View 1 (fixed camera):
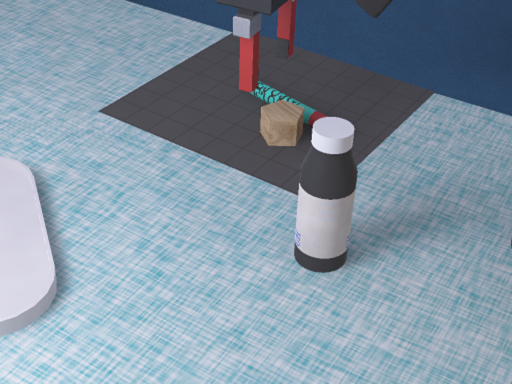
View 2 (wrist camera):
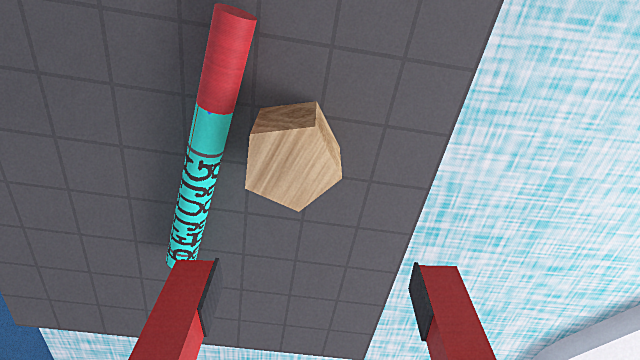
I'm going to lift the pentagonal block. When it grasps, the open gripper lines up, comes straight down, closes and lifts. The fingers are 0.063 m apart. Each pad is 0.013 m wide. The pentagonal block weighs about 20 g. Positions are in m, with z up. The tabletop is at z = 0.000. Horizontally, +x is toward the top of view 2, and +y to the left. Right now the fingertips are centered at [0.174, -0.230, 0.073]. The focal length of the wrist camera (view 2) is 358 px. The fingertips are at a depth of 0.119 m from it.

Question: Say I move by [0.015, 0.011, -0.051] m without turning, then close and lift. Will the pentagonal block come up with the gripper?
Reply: Yes

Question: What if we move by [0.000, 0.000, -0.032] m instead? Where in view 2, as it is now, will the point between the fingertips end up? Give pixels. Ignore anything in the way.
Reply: [317, 214]

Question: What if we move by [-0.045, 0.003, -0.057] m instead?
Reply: [313, 253]
